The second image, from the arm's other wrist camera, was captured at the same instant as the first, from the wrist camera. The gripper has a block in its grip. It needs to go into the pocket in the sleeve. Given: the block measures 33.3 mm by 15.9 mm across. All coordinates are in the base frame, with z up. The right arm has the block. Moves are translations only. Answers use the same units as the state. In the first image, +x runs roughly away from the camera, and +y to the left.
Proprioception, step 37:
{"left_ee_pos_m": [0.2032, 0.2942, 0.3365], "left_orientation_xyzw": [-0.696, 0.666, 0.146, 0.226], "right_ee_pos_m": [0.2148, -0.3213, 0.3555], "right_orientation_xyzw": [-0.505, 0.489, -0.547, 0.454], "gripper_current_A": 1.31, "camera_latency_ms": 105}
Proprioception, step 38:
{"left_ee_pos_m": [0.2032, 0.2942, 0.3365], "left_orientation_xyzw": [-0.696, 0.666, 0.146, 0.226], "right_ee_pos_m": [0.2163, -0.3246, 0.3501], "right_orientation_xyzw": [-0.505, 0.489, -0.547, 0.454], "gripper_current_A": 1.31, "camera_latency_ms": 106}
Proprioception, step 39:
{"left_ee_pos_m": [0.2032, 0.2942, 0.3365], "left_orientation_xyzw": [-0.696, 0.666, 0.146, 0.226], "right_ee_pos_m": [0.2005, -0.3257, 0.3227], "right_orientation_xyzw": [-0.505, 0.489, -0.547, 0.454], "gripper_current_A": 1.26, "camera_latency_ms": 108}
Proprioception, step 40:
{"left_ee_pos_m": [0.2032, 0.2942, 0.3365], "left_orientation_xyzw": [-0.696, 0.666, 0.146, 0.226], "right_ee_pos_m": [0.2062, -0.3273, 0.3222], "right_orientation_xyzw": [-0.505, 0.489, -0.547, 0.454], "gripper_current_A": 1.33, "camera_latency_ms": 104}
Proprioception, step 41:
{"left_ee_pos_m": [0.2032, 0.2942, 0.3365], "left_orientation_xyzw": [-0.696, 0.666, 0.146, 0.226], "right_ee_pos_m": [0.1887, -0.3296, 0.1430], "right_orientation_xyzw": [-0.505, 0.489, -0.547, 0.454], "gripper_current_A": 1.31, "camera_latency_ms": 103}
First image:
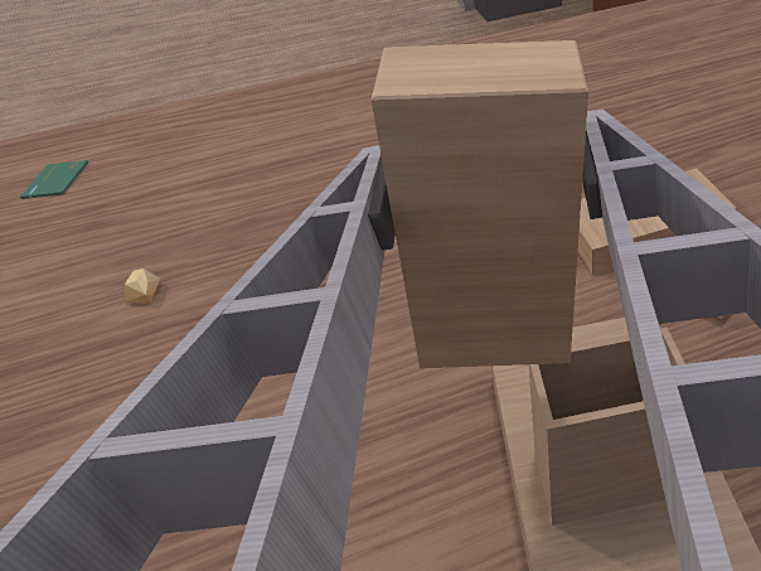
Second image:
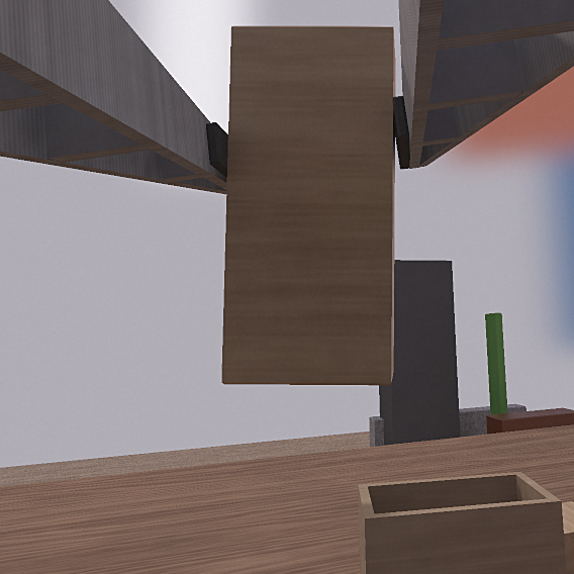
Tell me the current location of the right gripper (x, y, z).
[0.1887, -0.3296, 0.1430]
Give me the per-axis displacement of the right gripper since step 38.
[-0.0276, -0.0050, -0.2071]
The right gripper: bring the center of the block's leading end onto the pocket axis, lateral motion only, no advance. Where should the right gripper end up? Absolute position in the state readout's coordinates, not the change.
[0.1927, -0.3586, 0.1430]
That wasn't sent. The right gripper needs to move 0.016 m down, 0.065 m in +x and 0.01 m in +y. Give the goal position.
[0.2537, -0.3196, 0.1270]
